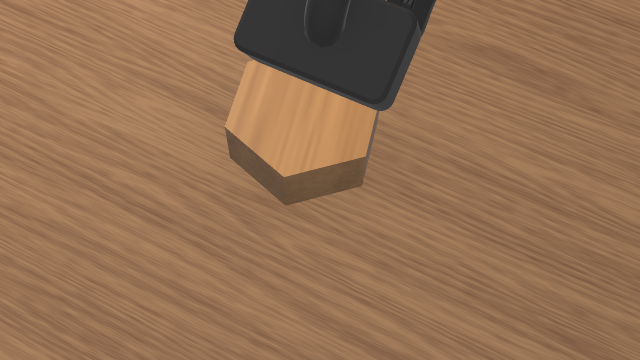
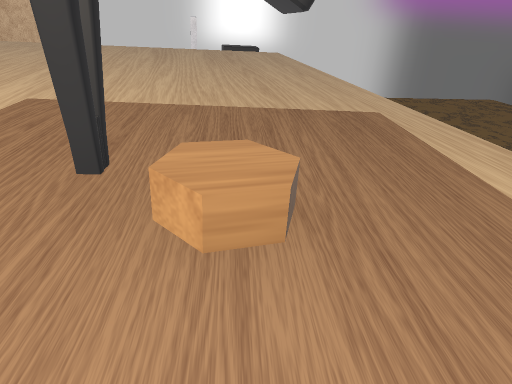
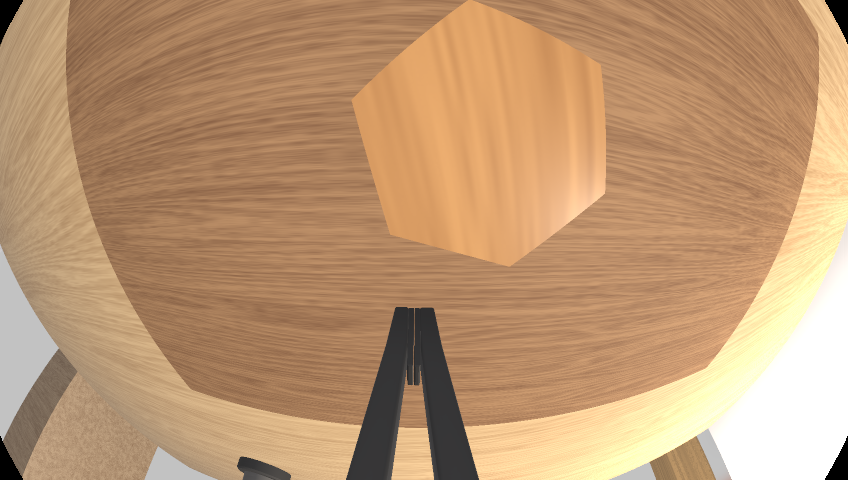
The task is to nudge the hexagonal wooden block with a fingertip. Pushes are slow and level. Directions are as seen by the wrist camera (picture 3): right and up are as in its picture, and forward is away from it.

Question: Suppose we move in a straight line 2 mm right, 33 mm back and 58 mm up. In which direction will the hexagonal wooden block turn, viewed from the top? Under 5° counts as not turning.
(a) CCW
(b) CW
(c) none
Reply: b
